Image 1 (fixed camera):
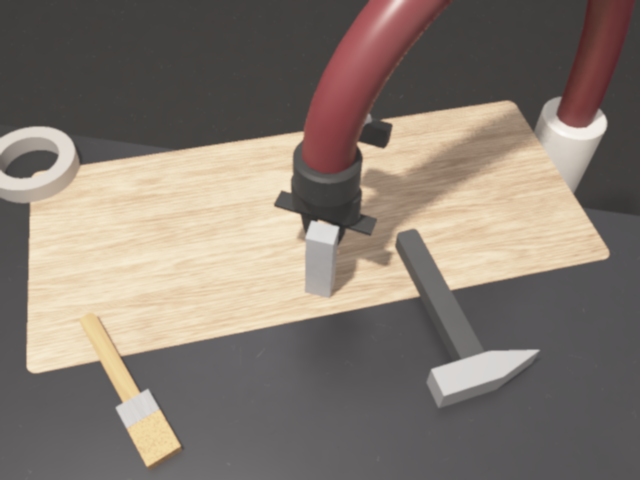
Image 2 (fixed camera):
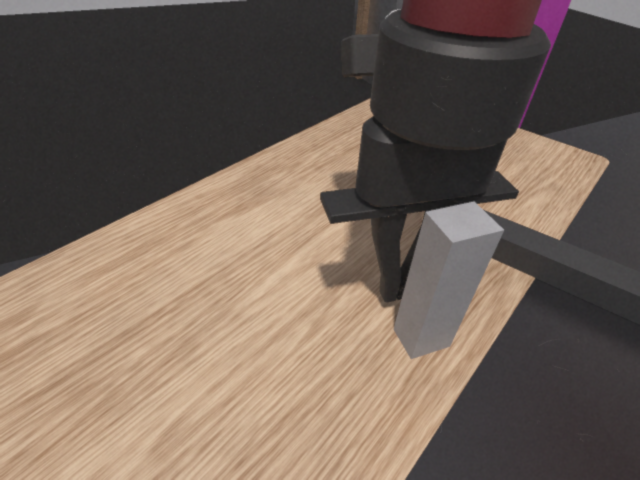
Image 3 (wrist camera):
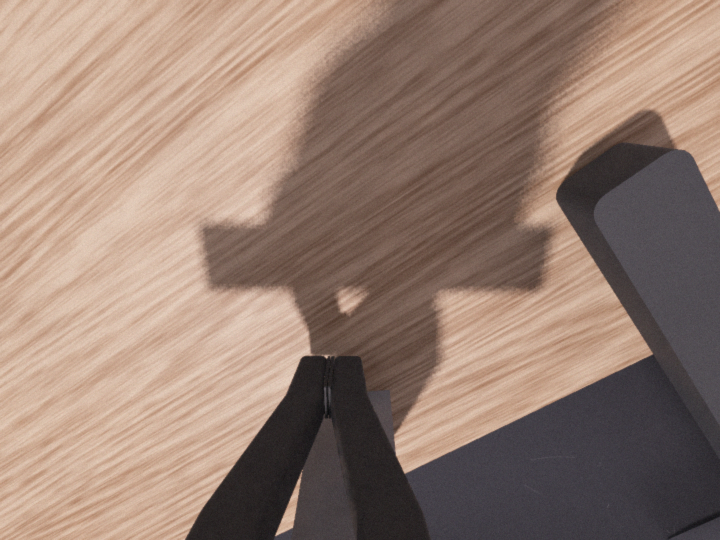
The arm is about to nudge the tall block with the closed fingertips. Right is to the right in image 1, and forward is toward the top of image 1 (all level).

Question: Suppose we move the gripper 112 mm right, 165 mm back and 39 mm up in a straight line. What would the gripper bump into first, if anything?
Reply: The tall block
